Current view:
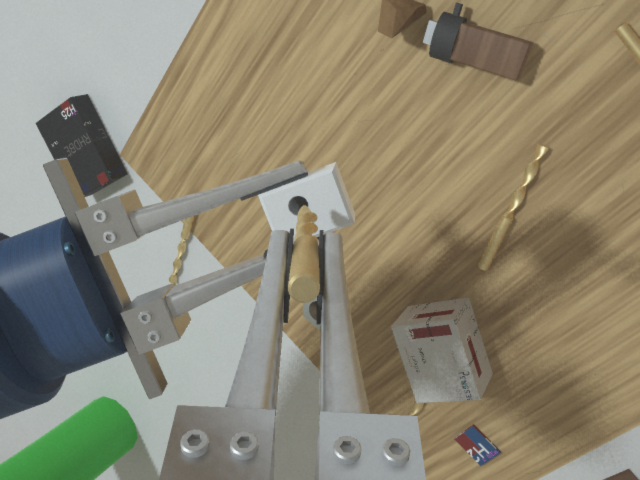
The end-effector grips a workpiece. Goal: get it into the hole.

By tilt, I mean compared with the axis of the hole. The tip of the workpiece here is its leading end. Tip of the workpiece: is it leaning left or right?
Left.

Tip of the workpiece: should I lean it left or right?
Right.

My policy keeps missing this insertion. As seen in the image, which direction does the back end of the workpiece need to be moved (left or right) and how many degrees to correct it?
Left, 4 degrees

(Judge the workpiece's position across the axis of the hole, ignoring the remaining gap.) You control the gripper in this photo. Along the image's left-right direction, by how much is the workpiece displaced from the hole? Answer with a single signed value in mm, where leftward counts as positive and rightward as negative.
-3.9 mm

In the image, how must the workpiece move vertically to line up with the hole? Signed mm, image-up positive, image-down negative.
+1.4 mm
